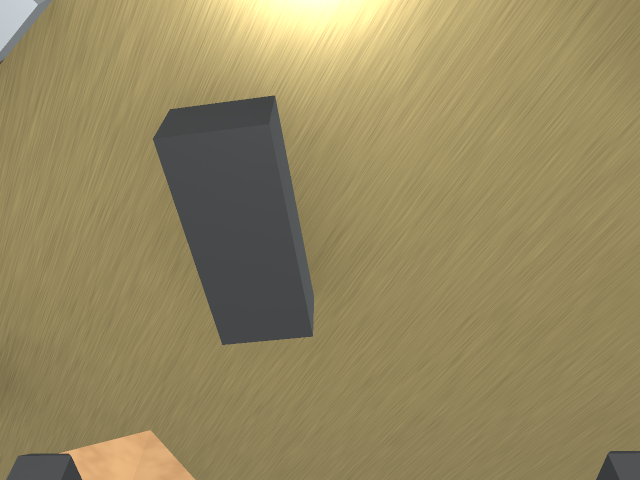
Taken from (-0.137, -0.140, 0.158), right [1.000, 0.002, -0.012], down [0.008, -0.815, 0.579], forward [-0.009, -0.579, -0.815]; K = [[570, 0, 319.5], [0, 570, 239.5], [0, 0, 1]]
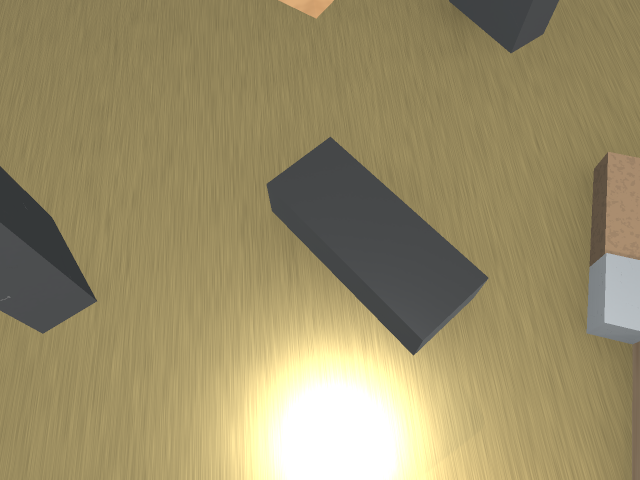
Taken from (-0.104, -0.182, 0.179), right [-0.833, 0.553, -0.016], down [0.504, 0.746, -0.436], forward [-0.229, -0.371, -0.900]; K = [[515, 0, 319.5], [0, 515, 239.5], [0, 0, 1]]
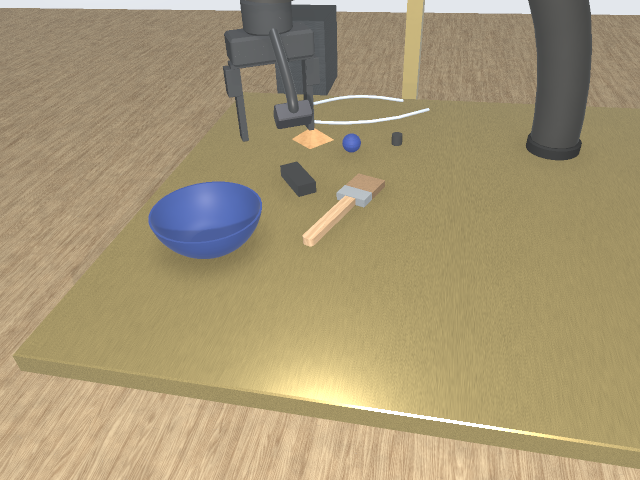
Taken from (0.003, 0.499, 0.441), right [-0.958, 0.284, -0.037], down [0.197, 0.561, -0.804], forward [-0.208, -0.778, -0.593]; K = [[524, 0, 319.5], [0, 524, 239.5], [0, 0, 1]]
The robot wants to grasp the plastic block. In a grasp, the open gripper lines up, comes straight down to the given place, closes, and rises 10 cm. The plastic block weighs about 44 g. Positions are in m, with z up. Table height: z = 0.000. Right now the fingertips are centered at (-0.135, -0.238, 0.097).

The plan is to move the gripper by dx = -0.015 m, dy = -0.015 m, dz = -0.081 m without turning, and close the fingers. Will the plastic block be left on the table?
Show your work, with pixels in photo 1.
Open fingertips: (140, 273) and (435, 270)
Their height above the table: 0.016 m
Way in: clear.
The fingers overlap it by 0.004 m from their tips.
Width at the pads: 0.033 m
Once gripped, the pads press on it head-on.
Weight: about 44 g
Center of mass: (246, 230), 0.012 m horizontally from the middle of where it's gripped
The pads can hold that.
Answer: No
